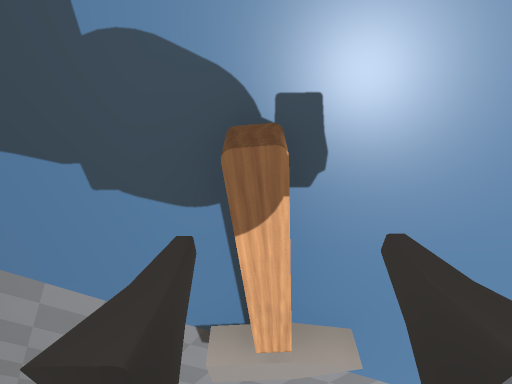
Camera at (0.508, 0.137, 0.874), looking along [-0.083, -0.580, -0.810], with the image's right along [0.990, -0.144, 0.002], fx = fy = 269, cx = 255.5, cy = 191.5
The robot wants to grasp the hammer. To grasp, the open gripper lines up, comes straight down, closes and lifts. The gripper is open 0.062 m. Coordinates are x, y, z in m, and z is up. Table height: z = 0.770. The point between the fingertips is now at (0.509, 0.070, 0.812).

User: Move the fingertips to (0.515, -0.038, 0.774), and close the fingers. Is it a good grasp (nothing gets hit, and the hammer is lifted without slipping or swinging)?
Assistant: No

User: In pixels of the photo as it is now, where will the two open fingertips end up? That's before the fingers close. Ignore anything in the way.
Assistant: (257, 312) and (349, 311)
